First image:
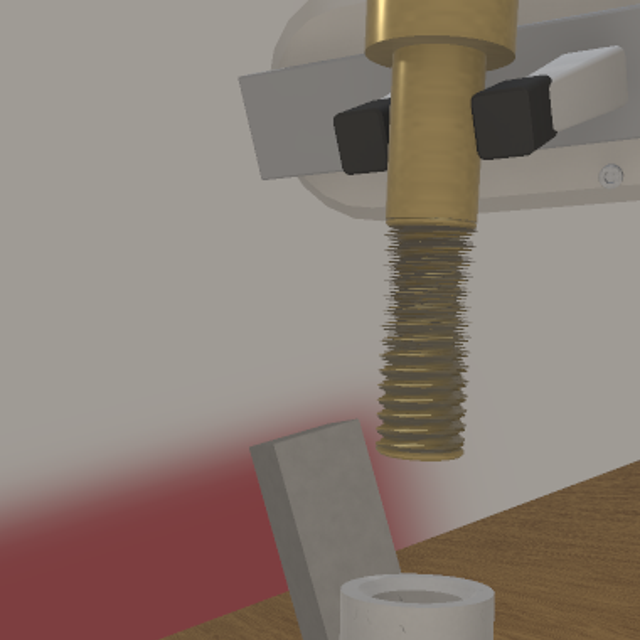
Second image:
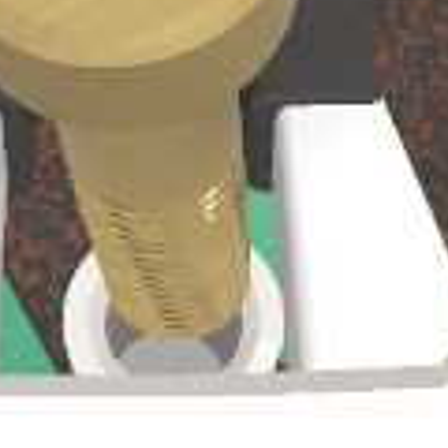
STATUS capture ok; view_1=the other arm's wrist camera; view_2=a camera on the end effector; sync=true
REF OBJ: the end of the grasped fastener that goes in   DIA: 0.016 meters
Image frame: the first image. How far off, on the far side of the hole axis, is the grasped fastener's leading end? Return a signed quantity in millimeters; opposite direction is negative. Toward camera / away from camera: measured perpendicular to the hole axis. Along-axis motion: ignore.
0.0

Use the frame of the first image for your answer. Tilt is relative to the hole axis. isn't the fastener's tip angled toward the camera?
no

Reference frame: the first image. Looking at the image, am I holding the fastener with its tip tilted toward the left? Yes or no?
Yes
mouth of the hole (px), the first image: [417, 589]
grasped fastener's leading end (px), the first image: [419, 453]
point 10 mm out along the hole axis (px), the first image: [418, 532]
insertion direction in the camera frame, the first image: [-0.02, 1.00, 0.01]
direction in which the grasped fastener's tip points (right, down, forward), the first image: [-0.04, 0.99, 0.13]
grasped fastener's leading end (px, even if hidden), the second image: [178, 274]
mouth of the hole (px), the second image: [173, 320]
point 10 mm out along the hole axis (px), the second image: [175, 302]
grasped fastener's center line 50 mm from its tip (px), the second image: [142, 73]
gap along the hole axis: 23.8 mm
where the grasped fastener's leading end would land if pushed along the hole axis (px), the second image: [174, 320]
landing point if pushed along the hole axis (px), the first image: [416, 589]
